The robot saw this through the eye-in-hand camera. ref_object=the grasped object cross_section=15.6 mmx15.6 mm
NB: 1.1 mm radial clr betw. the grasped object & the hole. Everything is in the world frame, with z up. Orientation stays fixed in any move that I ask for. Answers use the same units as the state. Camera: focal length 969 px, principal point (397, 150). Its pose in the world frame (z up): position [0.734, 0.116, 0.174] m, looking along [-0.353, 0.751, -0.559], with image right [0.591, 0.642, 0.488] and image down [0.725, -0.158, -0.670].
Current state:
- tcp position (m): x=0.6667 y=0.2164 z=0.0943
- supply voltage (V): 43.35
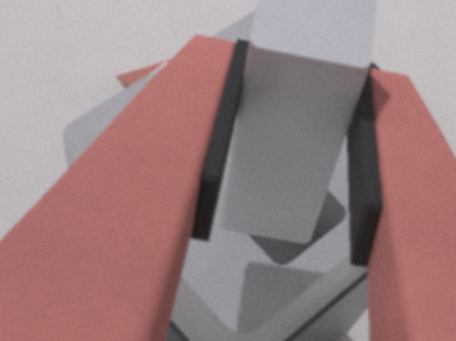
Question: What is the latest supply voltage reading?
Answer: 43.35 V
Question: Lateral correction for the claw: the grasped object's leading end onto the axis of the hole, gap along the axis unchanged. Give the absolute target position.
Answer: x=0.6652 y=0.2215 z=0.0967
